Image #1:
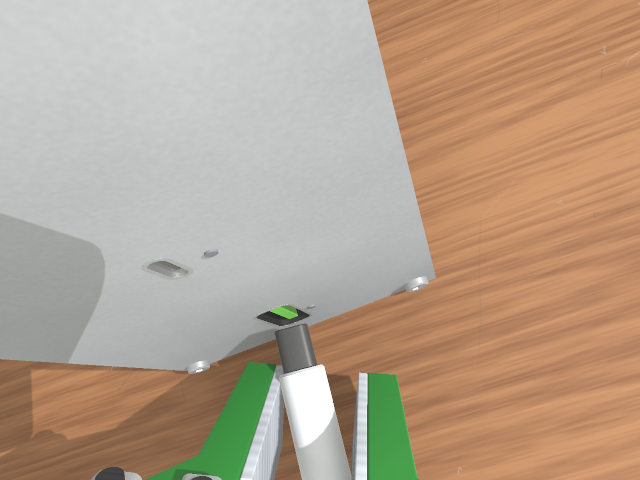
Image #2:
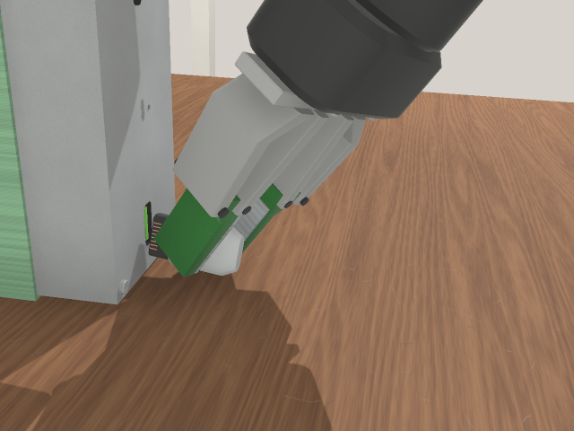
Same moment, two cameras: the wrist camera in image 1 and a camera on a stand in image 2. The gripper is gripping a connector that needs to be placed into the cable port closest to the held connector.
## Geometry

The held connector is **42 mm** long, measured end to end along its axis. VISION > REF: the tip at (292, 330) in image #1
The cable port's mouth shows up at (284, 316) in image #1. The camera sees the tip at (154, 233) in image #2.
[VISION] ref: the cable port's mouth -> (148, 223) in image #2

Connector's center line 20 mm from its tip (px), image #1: (311, 411)
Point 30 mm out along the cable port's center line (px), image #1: (322, 441)
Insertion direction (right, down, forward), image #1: [-0.31, -0.89, 0.33]
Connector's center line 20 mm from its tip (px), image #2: (194, 243)
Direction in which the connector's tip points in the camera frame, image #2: [-0.96, -0.21, 0.18]
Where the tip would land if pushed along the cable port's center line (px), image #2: (148, 233)
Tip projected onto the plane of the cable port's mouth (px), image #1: (289, 319)
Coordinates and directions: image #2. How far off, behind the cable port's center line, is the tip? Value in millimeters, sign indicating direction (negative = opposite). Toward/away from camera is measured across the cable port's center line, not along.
1.6
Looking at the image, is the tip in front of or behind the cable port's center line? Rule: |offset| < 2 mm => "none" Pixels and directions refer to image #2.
none
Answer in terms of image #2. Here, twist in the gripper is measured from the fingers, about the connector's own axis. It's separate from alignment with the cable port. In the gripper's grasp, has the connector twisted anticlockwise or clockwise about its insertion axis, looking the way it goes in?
Clockwise
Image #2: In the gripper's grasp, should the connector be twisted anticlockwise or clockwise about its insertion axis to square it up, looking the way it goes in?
Anticlockwise
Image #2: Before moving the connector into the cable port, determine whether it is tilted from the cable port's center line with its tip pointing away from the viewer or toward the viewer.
Away
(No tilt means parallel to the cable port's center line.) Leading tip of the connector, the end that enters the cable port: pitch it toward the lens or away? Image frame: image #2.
Toward the lens
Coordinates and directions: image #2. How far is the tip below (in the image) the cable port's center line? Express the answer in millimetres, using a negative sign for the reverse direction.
4.4
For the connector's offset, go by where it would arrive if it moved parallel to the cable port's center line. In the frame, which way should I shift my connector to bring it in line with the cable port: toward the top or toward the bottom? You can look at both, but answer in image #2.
top
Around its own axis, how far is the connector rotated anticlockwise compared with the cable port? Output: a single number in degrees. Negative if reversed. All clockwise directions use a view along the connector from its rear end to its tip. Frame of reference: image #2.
-14
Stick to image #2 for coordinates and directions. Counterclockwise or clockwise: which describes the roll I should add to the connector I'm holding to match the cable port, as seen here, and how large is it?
Counterclockwise, 14°.
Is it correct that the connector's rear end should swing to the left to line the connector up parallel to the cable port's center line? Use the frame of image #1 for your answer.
No
